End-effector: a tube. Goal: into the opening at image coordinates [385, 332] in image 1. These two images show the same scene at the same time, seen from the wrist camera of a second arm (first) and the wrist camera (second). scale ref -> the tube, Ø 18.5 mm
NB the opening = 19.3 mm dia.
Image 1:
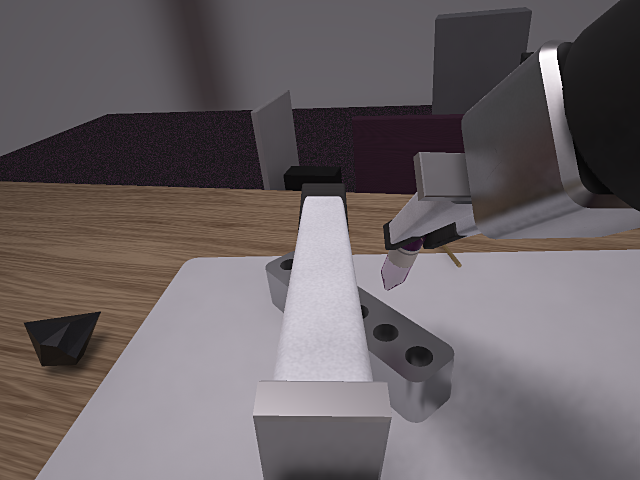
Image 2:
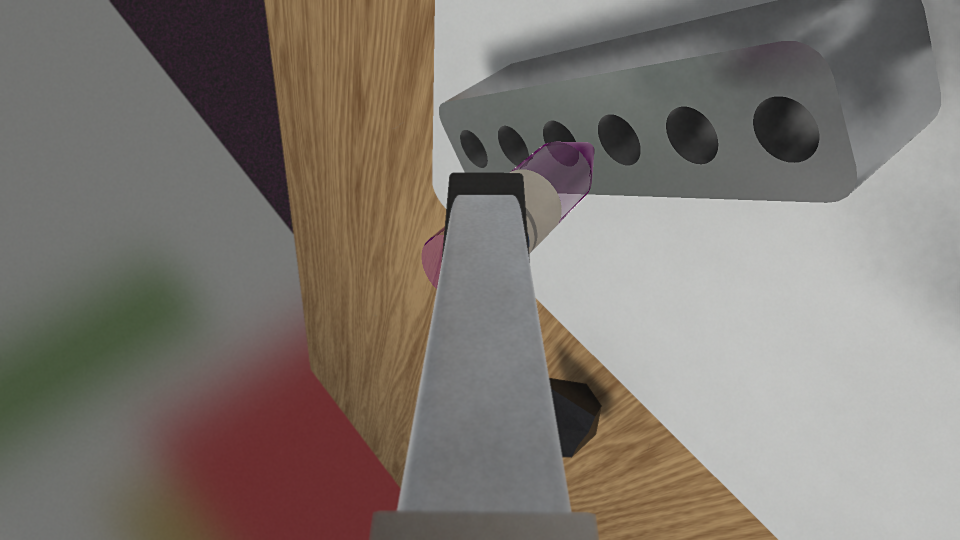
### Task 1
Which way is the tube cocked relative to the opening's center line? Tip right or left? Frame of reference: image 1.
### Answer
left
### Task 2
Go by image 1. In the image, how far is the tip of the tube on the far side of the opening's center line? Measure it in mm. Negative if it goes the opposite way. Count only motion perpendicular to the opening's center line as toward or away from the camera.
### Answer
14.9
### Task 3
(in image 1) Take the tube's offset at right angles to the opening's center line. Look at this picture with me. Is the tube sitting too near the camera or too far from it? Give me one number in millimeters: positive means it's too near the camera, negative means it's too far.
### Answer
-14.9 mm
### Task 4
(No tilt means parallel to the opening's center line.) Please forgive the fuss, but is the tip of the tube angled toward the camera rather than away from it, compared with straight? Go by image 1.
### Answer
No
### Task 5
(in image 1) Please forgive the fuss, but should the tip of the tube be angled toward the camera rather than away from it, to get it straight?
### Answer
Yes
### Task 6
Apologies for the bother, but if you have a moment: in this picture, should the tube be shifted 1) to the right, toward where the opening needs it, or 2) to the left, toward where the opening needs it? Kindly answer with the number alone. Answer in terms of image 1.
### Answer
2
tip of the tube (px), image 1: (387, 288)
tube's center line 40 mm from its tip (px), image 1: (403, 252)
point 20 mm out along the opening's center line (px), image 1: (385, 312)
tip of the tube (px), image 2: (587, 149)
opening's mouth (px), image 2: (691, 135)
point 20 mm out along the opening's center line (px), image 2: (647, 167)
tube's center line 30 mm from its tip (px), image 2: (538, 194)
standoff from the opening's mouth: 30.7 mm
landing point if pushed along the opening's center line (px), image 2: (656, 102)
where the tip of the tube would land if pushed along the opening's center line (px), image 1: (387, 319)
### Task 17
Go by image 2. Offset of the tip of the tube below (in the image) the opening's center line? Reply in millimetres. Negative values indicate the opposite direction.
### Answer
-14.4
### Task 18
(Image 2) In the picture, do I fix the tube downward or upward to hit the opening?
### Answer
Fix it downward in the picture.
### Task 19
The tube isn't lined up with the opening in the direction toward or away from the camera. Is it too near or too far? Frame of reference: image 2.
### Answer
Too far
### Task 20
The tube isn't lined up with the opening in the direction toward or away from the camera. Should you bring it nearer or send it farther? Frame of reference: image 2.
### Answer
Nearer
